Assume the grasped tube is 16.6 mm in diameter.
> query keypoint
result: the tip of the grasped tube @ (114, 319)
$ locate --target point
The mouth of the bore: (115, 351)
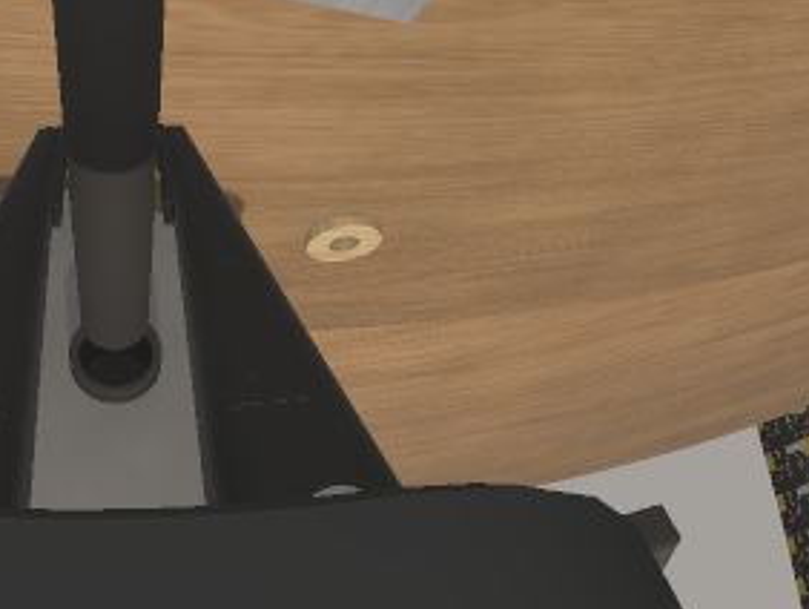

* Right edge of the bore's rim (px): (152, 350)
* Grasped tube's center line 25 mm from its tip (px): (113, 276)
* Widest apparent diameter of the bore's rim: 74 px
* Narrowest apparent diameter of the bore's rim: 66 px
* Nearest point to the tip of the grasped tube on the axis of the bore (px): (115, 341)
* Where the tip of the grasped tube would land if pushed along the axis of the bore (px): (114, 330)
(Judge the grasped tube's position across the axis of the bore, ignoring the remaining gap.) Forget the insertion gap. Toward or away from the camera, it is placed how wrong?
Too far away from the camera
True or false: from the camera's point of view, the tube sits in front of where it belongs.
False
